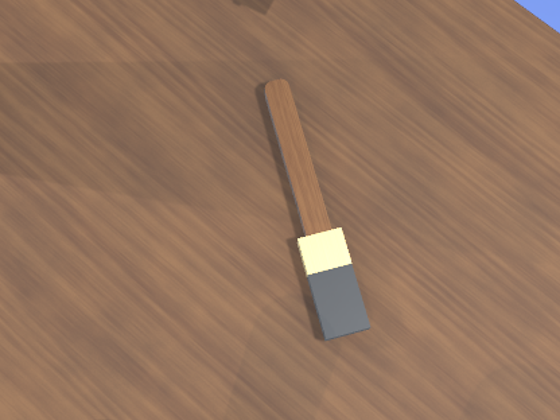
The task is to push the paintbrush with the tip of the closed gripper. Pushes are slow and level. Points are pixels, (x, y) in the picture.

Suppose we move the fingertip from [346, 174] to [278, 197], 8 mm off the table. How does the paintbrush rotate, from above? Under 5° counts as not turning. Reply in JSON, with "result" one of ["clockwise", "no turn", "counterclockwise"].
{"result": "counterclockwise"}
